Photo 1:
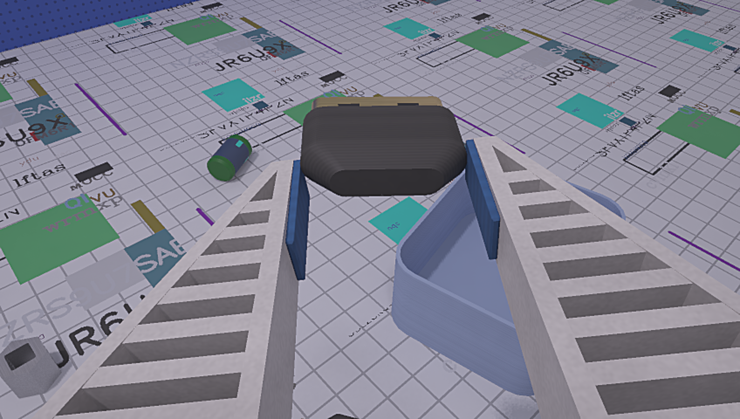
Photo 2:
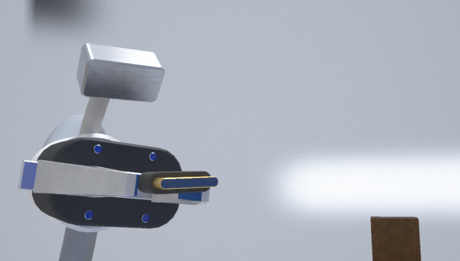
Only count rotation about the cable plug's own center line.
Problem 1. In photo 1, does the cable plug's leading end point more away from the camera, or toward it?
away

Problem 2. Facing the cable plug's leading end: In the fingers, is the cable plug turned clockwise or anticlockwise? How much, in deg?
7° anticlockwise

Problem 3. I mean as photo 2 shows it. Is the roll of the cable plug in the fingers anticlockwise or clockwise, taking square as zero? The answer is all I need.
anticlockwise
